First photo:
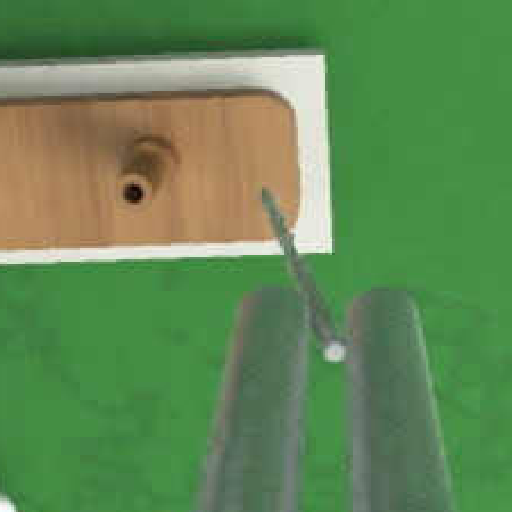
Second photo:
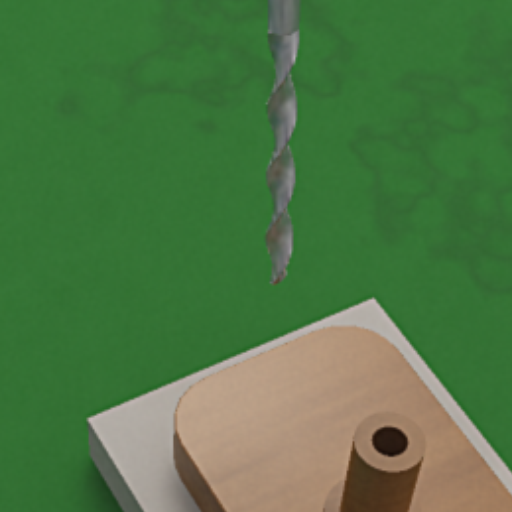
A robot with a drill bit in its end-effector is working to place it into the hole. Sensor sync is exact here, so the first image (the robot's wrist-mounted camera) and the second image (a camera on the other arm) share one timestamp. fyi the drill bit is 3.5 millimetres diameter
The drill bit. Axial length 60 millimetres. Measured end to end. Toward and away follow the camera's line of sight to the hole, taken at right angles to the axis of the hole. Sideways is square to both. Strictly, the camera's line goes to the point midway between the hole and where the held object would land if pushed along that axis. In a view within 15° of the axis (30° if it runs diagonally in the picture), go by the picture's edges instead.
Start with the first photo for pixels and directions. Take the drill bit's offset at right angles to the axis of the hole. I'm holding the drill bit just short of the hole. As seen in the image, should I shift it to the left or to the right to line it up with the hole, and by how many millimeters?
To the left, 25 mm
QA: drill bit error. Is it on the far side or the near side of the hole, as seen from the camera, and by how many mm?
Near side, 11 mm
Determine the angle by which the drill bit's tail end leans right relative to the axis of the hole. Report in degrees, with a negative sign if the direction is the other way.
14
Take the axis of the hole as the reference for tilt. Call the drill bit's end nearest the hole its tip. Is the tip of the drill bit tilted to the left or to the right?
The tip is tilted to the left.
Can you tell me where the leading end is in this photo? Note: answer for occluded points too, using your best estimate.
[266, 193]
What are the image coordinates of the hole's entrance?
[133, 193]
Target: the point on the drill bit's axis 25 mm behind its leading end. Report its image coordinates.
[290, 246]
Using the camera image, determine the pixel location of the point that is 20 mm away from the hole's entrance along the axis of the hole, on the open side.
[110, 229]
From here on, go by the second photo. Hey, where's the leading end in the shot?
[278, 277]
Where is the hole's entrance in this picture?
[390, 441]
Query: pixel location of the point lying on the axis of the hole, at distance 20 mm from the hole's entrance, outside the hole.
[415, 333]
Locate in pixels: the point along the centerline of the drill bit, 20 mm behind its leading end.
[281, 136]
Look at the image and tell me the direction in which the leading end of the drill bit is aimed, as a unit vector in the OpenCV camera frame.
[0.02, 0.75, 0.66]
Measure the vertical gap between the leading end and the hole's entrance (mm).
1 mm
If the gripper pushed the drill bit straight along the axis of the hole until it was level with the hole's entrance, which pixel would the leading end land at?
[278, 279]
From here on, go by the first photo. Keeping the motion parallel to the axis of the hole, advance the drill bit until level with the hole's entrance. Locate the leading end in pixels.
[267, 192]
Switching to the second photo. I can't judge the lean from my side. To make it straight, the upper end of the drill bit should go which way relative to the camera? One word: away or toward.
toward
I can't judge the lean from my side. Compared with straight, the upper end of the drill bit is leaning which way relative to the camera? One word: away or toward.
away
